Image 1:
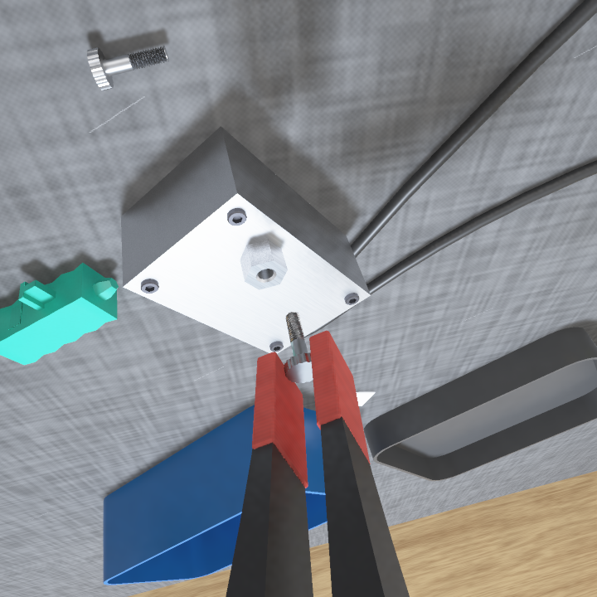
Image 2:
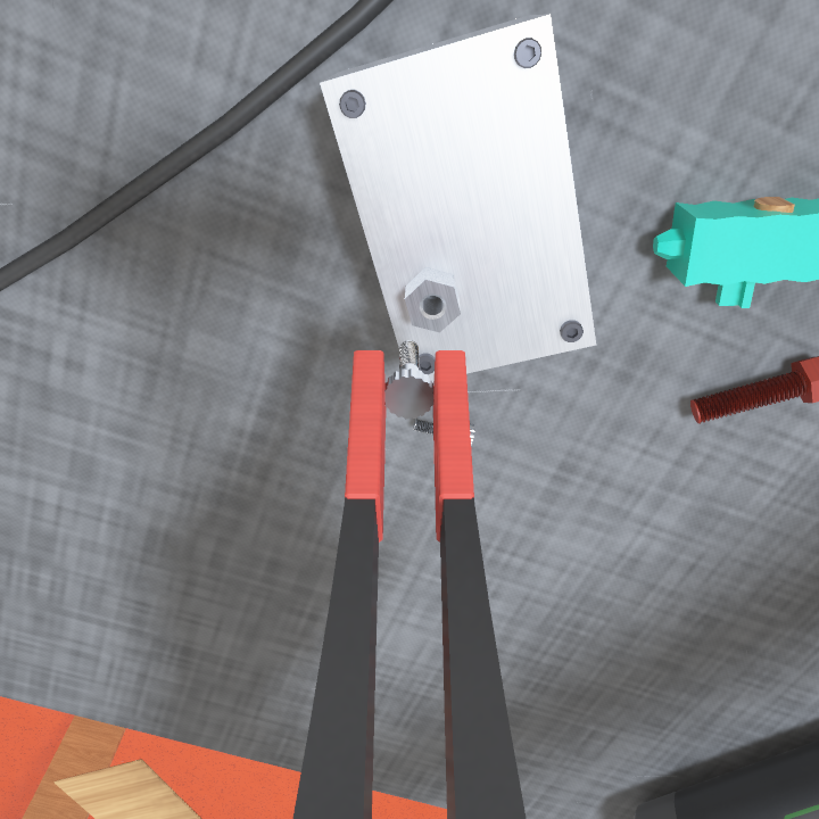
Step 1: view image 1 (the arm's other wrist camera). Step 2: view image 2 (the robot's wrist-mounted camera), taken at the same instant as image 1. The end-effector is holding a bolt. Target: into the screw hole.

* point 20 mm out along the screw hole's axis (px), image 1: (280, 330)
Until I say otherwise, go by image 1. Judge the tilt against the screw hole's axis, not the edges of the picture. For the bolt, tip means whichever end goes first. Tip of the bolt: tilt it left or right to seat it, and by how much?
Left by 3°
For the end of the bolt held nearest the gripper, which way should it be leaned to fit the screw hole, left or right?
right
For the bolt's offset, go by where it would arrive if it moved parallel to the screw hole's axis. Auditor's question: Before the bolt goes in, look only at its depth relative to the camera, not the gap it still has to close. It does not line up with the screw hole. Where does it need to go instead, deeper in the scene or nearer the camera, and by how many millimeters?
Deeper in the scene, 3 mm
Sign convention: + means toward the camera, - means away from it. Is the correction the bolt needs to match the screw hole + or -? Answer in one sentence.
The correction is -.
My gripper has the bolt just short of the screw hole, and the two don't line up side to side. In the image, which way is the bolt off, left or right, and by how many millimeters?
Right, 4 mm
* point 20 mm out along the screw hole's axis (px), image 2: (432, 343)
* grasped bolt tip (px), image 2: (409, 348)
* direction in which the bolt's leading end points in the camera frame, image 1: [-0.17, -0.74, 0.65]
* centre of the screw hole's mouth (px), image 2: (432, 306)
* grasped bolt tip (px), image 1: (292, 315)
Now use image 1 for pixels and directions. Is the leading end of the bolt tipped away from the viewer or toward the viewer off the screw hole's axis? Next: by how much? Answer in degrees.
4 deg away
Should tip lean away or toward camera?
toward
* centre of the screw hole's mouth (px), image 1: (266, 275)
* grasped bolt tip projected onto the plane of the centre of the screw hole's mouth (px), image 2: (411, 314)
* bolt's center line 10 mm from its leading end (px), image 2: (409, 373)
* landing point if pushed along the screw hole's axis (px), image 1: (278, 265)
